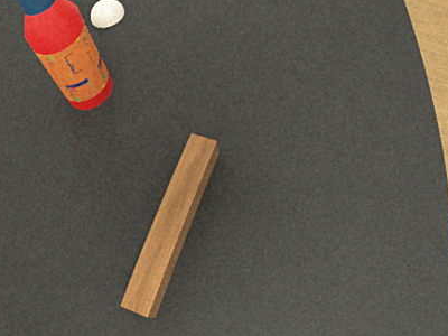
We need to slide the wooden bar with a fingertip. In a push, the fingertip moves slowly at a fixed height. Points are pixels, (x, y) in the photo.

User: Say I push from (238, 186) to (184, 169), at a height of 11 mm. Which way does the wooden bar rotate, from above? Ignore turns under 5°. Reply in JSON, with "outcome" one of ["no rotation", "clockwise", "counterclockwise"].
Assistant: {"outcome": "counterclockwise"}
